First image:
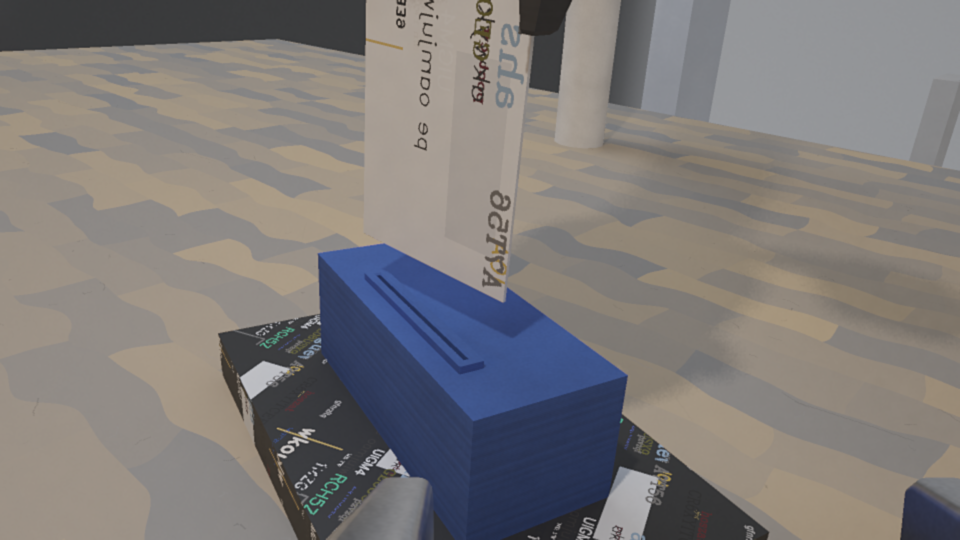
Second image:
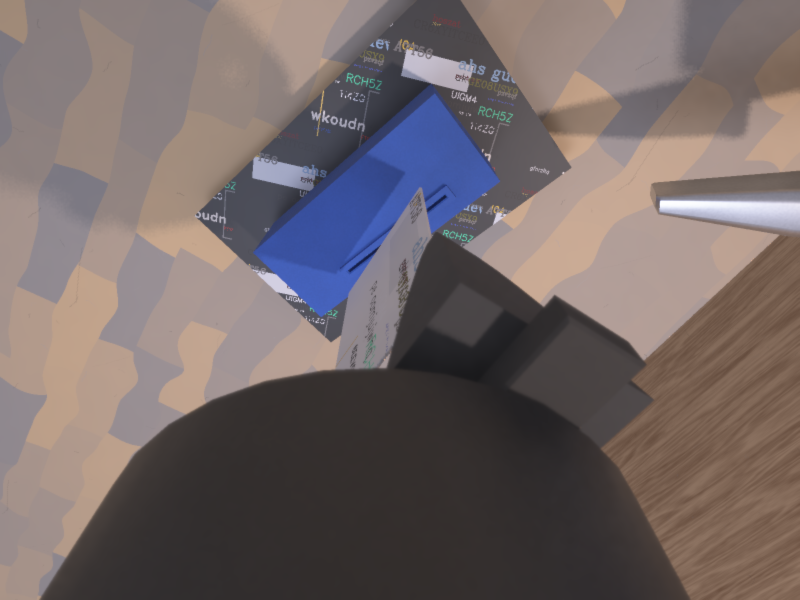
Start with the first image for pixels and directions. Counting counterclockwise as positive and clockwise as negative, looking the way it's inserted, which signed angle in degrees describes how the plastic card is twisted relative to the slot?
17.1°
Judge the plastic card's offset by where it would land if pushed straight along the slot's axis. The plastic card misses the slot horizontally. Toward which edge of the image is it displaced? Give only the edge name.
right
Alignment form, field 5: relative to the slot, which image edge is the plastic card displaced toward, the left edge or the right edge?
Right edge
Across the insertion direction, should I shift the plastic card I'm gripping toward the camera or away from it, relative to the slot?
I should shift it toward the camera.
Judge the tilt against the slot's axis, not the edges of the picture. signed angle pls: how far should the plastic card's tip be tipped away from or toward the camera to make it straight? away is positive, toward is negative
-2.4°
